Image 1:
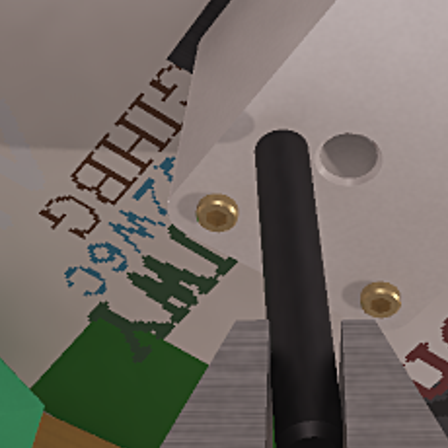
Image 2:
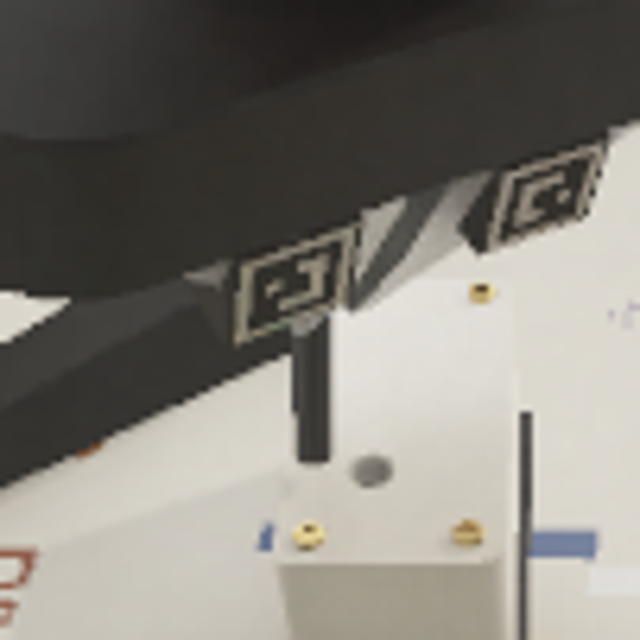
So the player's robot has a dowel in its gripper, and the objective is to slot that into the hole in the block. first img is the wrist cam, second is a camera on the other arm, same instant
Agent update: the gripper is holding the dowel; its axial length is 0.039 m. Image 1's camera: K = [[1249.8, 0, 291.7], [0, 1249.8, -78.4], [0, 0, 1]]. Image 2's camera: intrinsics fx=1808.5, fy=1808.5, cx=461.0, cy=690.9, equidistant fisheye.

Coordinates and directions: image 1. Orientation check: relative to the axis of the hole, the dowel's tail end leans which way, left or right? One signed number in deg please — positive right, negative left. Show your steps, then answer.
Tip at (281,145)
30 mm back along its center line: (303,367)
If it were straight, that would be at (262,364)
The difference has a component of 40.4 px right
At about 11.19 px/mm, that's 40.4 / 11.19 = 3.6 mm
Its tail end leans asin(3.6 / 30) = 7° that way, so its tip points left
=> 7

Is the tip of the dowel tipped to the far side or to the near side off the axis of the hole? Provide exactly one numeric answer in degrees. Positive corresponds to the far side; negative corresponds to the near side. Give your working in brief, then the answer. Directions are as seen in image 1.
If it were straight, the dowel would be seen about 40° from end-on
It's seen about 41° from end-on
Its tail end leans 41 - 40 = 1° to the far side, so its tip points to the near side
=> -1

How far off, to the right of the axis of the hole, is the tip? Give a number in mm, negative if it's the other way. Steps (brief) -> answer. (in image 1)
Tip at (281,145), hole at (348,159)
Gap along the axis ≈ 3.1 mm
Pushed straight in, it lands at (282,127)
Its miss has a component of 67.4 px left
Scale that way ≈ 8.86 px/mm
Offset = 67.4 / 8.86 = 7.6 mm
=> -7.6

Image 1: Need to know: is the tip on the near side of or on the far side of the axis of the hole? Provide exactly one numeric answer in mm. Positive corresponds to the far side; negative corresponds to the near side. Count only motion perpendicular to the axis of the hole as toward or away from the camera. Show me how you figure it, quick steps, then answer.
Image 1: tip at (281,145), hole at (348,159)
Image 2: tip at (312,458), hole at (371,470)
Let g be the gap along the axis, d the offset away from image 1's camera, and s the offset to the right in image 1
s ≈ -7.6 mm
In image 1 it looks -1.4 mm out along the axis: 0.65 g + 0.76 d + 0.03 s = -1.4
In image 2 it looks 2.9 mm out along the axis: 0.76 g - 0.6 d + 0.26 s = 2.9
Solving: g = 3.1 mm, d = -4.2 mm
=> -4.2
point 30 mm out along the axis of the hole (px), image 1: (346,372)
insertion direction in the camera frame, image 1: [0.05, -0.49, 0.87]
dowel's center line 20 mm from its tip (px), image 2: (313,351)
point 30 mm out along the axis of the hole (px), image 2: (352,313)
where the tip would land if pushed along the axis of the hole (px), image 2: (315,473)

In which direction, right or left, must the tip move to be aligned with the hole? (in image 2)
right

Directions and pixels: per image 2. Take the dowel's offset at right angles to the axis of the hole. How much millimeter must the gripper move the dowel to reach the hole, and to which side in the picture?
8.6 mm to the right
